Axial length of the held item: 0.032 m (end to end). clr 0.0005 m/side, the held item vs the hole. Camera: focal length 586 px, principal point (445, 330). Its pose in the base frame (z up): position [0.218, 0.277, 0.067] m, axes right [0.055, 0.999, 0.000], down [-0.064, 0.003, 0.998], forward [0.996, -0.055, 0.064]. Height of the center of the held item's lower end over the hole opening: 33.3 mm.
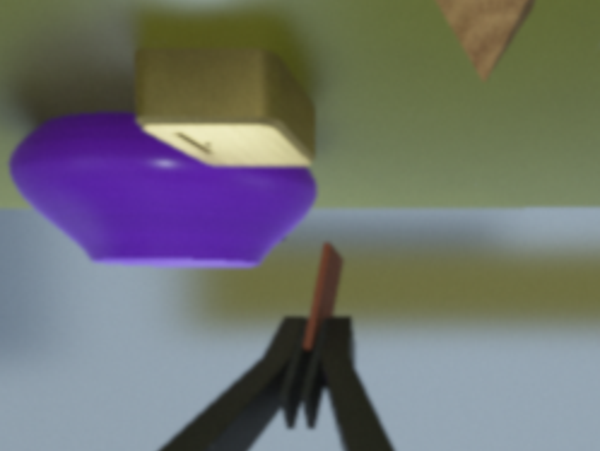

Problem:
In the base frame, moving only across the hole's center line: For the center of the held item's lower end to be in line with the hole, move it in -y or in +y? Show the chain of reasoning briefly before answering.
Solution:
Move right ≈ -41.4 mm, along [0.34, 0.94, 0.00]
Move away from the camera ≈ 12.7 mm, along [0.94, -0.34, 0.00]
y: -41.4 × 0.94 + 12.7 × -0.34 = -43.2 mm
Answer: -y

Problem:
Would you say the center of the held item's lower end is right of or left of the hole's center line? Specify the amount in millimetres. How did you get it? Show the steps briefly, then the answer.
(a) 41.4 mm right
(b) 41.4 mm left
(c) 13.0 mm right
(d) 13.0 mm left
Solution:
Leading end at (334, 250), hole at (194, 143)
Gap along the axis ≈ 33.3 mm
Pushed straight in, it lands at (333, 143)
Its miss has a component of 139.1 px right
Scale that way ≈ 3.36 px/mm
Offset = 139.1 / 3.36 = 41.4 mm
Answer: a

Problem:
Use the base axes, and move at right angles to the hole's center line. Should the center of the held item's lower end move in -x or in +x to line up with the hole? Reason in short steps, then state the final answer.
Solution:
Move right ≈ -41.4 mm, along [0.34, 0.94, 0.00]
Move away from the camera ≈ 12.7 mm, along [0.94, -0.34, 0.00]
x: -41.4 × 0.34 + 12.7 × 0.94 = -2.1 mm
Answer: -x

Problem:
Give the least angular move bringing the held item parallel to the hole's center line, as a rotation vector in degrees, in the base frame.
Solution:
[-9, 9, 0]

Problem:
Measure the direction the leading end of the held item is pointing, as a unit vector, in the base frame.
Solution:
[0.15, 0.16, -0.97]

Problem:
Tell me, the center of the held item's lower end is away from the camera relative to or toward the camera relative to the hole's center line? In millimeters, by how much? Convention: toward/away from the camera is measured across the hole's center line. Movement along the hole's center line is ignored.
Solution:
Unclear from this view: somewhere between 22.0 mm toward and 10.0 mm toward. A closer look or another angle would help.

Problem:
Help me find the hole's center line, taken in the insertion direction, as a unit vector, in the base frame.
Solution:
[0.00, 0.00, -1.00]

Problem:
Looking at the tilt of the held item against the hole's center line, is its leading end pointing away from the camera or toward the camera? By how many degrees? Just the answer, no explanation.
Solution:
5° away

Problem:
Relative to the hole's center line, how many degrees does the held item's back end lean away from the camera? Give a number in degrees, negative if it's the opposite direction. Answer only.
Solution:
-5

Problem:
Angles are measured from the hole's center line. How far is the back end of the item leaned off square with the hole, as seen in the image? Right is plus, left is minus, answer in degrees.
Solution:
-12°

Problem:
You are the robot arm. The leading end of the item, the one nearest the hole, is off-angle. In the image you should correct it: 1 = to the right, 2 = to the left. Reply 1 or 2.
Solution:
2
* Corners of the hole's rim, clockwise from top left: (171, 132), (181, 132), (215, 152), (206, 152)
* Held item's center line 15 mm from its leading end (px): (325, 297)
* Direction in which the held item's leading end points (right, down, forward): [0.17, -0.98, 0.08]
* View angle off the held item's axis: 80°
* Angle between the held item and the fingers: 49°
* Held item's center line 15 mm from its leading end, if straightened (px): (335, 298)
